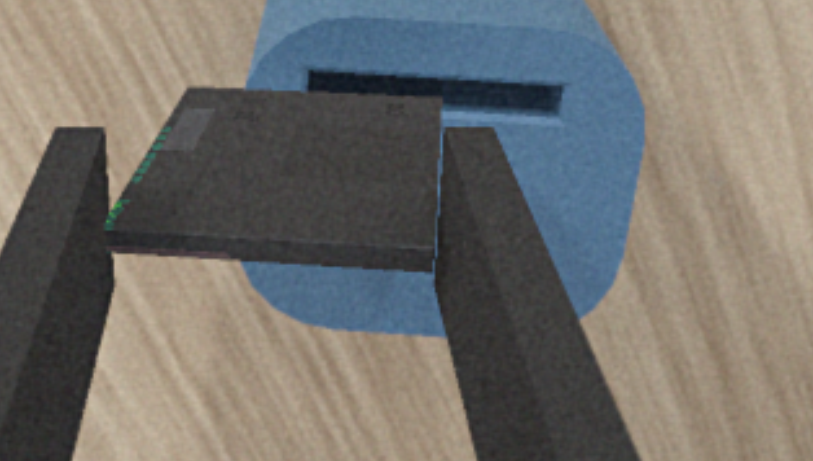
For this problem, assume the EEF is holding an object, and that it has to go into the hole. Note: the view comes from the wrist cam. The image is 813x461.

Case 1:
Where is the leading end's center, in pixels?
(313, 101)

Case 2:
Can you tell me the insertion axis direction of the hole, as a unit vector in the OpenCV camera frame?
[0.06, -0.43, 0.90]

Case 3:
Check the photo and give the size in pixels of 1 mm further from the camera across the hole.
9.6

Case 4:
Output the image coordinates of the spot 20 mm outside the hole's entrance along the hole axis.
(447, 174)

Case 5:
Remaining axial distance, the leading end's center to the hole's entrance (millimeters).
6.7 mm

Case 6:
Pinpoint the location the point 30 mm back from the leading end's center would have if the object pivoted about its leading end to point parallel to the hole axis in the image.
(301, 240)

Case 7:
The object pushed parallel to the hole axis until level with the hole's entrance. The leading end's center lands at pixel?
(315, 79)

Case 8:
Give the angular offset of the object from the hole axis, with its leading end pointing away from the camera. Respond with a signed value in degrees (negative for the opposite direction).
0

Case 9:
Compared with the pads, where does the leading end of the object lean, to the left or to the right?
right

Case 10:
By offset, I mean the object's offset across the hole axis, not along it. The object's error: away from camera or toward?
Toward the camera.

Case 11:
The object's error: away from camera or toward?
Toward the camera.

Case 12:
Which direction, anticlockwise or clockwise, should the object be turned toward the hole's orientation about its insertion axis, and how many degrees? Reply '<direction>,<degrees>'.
clockwise,3

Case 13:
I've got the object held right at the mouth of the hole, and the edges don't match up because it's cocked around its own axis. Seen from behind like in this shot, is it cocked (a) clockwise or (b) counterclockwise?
b

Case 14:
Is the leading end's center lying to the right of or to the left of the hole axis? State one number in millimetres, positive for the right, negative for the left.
-11.6

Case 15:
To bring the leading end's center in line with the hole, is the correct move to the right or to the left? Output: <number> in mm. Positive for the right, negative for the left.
11.6

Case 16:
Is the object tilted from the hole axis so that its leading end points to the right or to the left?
right
